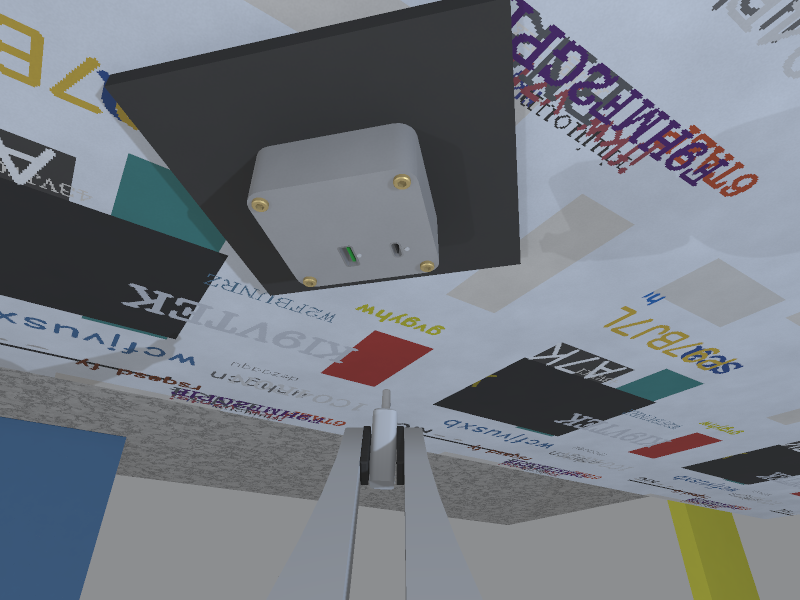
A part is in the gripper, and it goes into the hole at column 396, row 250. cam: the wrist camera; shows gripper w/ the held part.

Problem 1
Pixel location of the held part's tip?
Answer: (386, 393)
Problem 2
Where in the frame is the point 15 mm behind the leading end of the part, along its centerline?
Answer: (384, 439)
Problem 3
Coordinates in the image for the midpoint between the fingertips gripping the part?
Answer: (384, 436)
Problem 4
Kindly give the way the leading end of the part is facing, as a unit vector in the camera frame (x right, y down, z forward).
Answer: [0.04, -0.85, 0.53]
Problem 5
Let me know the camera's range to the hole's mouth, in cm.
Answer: 21.3 cm
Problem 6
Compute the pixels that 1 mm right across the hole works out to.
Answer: 2.4
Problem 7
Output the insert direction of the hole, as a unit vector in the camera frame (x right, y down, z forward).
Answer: [0.00, -0.84, 0.54]
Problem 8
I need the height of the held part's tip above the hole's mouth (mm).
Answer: 67.3
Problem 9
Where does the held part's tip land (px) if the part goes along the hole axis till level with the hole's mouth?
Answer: (389, 233)
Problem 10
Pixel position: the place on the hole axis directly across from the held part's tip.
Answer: (395, 405)
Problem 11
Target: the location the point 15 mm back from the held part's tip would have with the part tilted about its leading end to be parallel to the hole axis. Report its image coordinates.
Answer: (386, 439)
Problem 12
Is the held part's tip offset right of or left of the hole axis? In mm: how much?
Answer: 3.1 mm left
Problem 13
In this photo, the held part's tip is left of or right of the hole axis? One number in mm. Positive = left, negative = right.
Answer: 3.1
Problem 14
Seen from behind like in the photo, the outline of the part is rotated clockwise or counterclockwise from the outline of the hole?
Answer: clockwise
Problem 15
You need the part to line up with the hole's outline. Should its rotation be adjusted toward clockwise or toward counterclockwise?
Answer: It should be adjusted toward counterclockwise.
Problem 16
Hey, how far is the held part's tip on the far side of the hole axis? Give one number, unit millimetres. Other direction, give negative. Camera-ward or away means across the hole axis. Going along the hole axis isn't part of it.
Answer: -10.6
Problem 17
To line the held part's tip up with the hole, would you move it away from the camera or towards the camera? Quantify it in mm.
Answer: 10.6 mm away
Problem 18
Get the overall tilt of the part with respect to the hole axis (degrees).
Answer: 2
